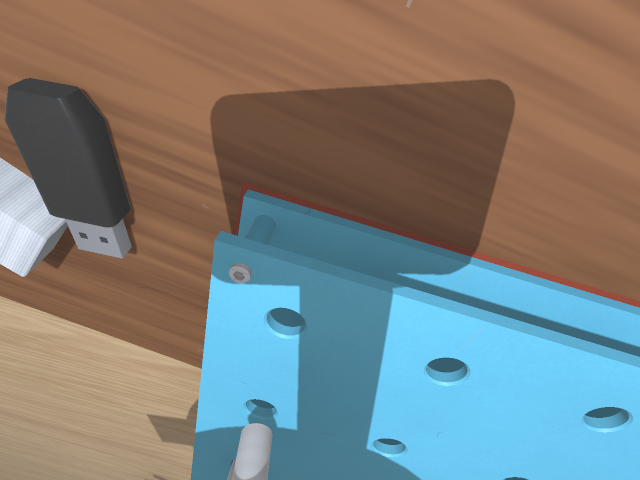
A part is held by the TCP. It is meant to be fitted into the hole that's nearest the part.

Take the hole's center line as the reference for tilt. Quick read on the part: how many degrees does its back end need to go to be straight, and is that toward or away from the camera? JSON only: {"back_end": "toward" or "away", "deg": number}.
{"back_end": "away", "deg": 13.5}
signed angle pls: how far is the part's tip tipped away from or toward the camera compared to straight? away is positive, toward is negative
+13.5°
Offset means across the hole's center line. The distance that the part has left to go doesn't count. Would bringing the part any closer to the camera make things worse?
No
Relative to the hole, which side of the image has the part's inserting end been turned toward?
Left
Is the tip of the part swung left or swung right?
It's swung left.
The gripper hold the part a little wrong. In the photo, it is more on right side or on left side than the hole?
Right side
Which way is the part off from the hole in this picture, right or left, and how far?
Right, 0.9 mm
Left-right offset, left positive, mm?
-0.9 mm
